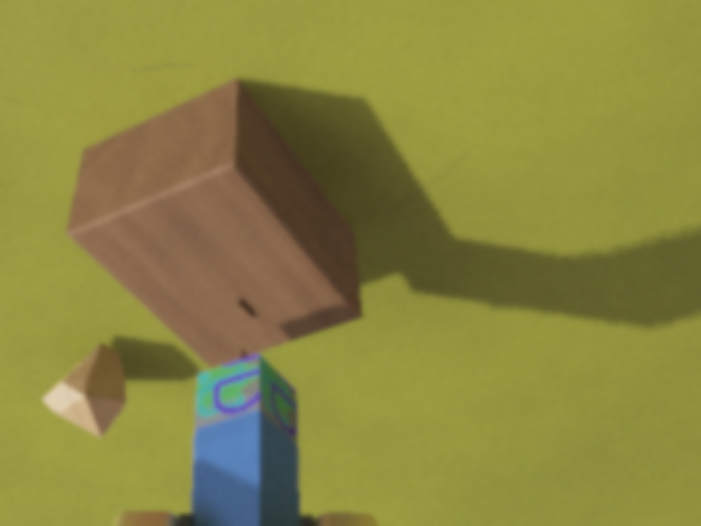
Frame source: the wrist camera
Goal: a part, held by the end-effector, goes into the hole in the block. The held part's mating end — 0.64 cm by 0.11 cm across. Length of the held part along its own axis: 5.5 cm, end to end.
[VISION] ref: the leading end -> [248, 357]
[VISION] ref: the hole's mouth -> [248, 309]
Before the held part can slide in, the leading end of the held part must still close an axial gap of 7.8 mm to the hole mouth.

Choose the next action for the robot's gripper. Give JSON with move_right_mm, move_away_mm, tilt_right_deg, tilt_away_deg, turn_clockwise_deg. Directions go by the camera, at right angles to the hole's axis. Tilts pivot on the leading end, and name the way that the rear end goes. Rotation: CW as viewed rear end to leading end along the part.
{"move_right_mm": -0.1, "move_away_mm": -4.2, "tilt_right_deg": 0, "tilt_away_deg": 0, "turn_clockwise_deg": 0}
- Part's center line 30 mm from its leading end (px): [246, 513]
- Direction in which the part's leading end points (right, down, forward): [0.00, -0.70, 0.72]
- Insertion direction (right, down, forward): [0.01, -0.70, 0.71]
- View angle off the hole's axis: 52°
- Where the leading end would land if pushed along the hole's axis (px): [248, 322]
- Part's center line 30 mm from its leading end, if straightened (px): [246, 513]
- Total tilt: 0°
